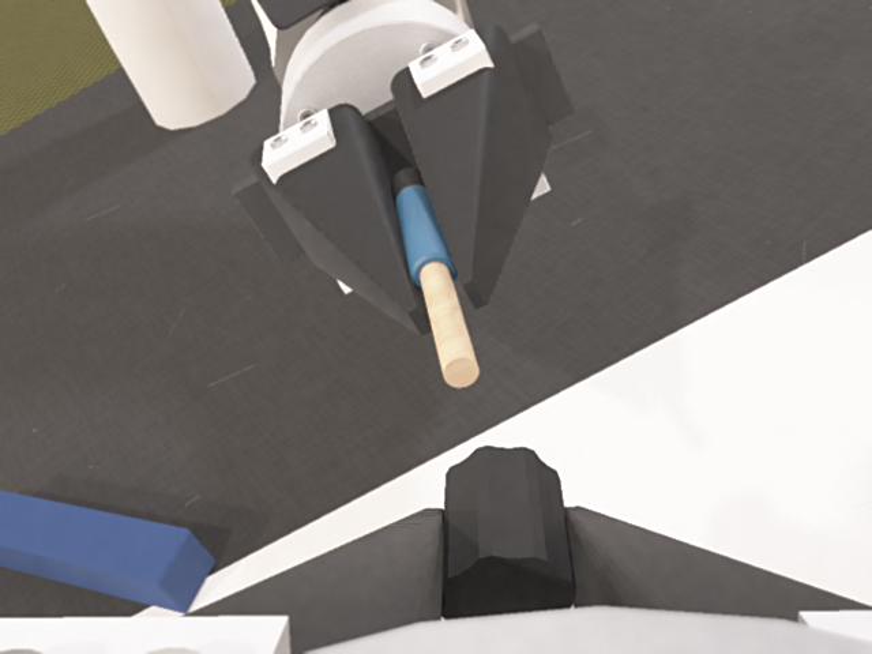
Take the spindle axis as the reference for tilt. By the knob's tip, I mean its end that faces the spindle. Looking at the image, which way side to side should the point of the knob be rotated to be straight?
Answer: Left
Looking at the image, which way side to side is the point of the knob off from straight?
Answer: Right
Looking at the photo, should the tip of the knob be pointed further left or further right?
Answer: It should be pointed further left.
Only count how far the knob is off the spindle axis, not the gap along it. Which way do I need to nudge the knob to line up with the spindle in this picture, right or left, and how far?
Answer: Left, 1.1 mm
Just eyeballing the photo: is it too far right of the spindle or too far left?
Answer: It's too far right.
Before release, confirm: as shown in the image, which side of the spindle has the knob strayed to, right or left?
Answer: Right
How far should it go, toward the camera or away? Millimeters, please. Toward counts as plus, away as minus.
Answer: +3.3 mm
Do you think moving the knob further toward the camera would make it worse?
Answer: No
